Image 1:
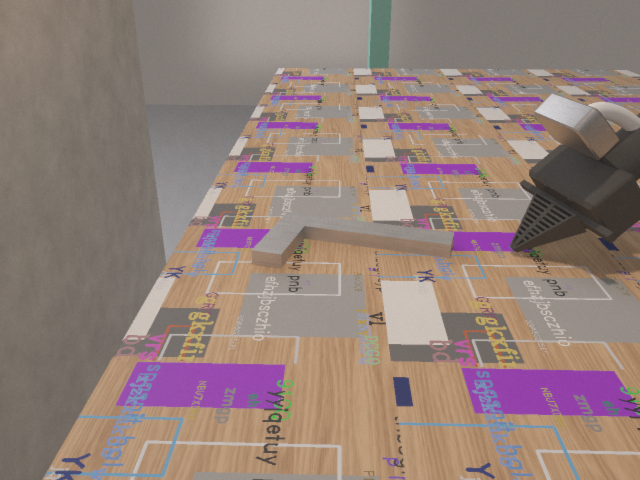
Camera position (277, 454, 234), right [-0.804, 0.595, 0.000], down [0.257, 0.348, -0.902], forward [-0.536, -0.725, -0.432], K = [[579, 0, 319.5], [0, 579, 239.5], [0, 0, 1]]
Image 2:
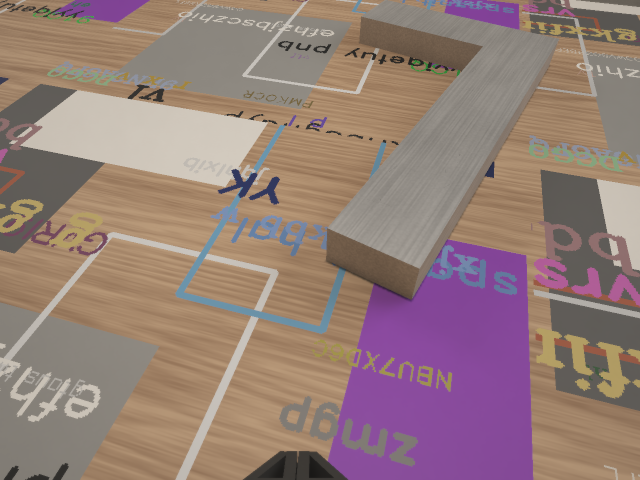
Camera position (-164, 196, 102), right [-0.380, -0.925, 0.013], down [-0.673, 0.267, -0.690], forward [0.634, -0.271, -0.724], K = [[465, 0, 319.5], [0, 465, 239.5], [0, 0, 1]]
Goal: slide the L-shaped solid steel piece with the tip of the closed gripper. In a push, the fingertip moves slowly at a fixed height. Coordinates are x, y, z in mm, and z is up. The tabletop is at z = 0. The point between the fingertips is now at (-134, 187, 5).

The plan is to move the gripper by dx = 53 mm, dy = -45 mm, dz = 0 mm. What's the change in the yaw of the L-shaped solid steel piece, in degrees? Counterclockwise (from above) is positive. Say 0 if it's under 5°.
0

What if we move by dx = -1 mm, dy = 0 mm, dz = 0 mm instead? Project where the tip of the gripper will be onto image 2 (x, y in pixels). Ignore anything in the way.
(300, 468)
